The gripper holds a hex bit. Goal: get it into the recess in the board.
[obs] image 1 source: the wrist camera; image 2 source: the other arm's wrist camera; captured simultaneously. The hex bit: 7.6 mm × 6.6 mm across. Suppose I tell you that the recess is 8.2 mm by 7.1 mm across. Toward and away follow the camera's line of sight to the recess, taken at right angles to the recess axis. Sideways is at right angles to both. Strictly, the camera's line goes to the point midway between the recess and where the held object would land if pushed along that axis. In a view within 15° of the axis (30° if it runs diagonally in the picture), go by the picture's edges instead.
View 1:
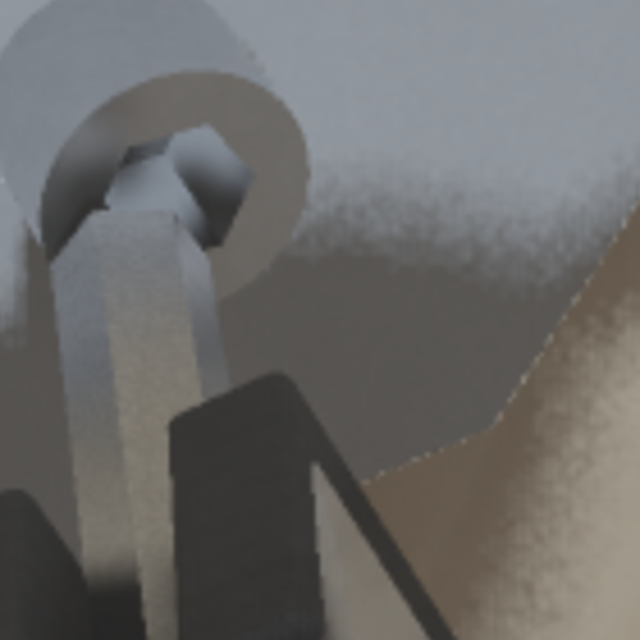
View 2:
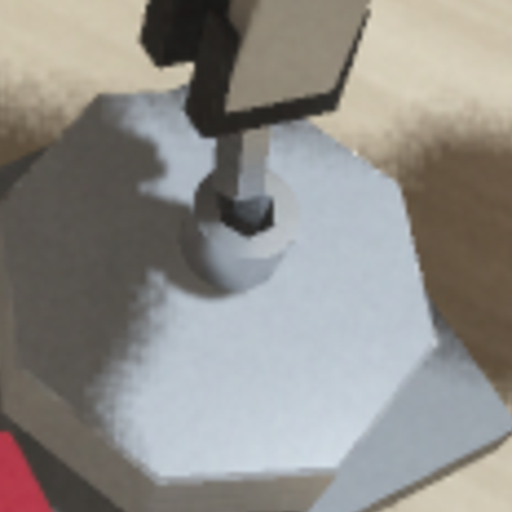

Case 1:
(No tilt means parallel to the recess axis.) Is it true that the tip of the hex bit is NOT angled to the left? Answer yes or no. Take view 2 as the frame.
yes
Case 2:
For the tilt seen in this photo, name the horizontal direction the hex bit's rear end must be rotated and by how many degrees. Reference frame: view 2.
Right, 12°
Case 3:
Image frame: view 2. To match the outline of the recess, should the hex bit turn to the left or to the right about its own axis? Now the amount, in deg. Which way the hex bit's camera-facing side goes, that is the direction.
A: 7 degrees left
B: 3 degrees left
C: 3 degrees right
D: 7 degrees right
D
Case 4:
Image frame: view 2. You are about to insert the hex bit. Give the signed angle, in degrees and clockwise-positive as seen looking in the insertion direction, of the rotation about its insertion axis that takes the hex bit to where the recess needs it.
-7°
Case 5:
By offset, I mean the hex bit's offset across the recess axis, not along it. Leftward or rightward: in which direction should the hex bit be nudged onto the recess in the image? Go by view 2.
Rightward
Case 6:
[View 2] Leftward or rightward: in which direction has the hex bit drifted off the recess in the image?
Leftward
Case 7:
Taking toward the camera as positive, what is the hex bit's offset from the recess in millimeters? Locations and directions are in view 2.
-2 mm
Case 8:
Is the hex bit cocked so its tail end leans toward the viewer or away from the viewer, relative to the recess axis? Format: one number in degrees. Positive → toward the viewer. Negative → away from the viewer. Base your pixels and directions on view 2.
-9
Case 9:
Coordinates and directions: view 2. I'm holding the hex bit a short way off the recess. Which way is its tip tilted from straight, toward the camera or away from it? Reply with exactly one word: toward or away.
toward
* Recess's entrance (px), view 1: (176, 196)
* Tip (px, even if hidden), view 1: (129, 256)
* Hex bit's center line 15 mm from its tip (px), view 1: (160, 478)
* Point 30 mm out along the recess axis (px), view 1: (409, 562)
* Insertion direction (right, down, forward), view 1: [-0.31, -0.47, 0.83]
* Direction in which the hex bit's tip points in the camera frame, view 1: [-0.09, -0.62, 0.78]
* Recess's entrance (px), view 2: (246, 210)
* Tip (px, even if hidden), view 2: (238, 181)
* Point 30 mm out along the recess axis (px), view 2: (301, 97)
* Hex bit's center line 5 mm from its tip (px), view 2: (240, 155)
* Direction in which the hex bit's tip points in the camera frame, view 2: [0.10, 0.67, 0.73]
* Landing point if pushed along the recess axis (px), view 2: (235, 187)
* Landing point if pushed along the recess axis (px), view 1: (117, 237)
